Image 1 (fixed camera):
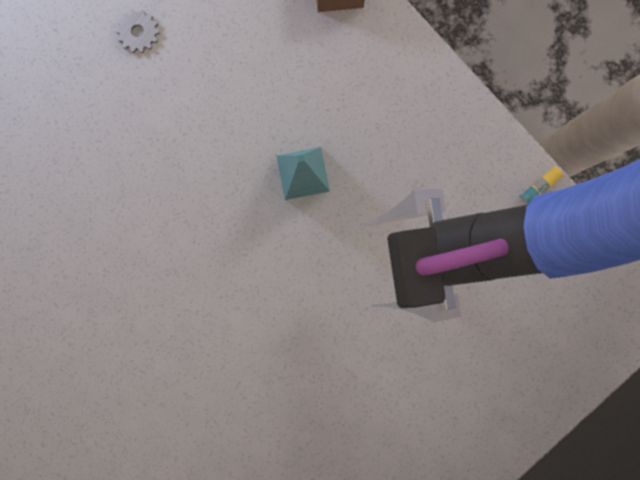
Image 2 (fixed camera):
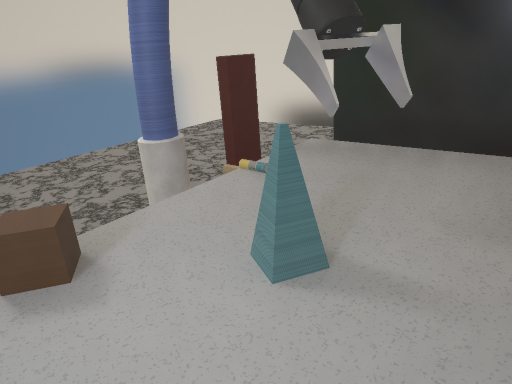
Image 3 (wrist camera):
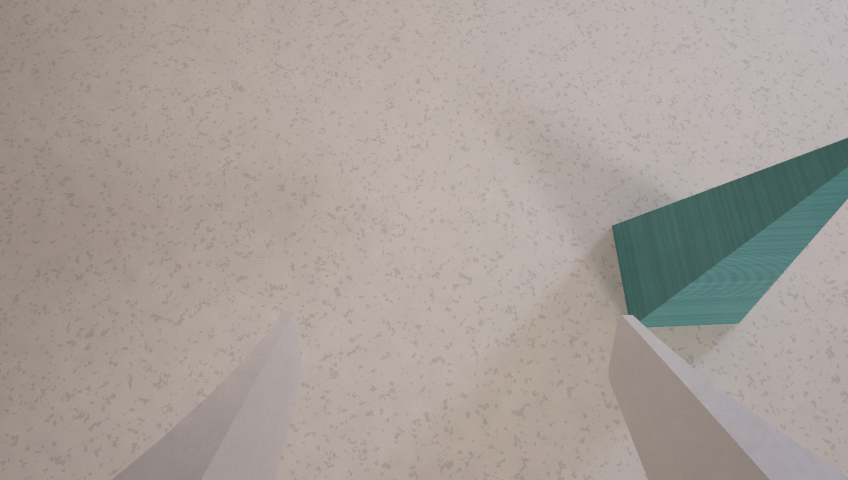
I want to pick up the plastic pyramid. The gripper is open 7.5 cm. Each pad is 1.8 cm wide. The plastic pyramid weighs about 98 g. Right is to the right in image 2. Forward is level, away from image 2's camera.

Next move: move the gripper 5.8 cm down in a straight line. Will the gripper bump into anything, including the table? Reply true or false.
false
